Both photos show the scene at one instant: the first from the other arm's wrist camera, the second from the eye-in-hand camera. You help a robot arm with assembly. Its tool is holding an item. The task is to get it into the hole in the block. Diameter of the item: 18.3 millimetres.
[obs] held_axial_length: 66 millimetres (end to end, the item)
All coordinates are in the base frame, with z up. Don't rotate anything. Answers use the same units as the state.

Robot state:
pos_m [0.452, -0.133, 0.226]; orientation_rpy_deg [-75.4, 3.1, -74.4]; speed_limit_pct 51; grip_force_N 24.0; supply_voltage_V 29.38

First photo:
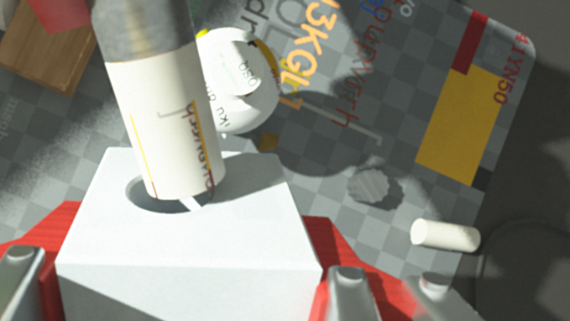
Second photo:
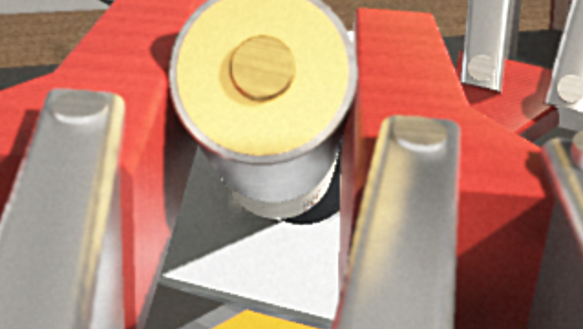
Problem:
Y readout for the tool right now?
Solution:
-0.133
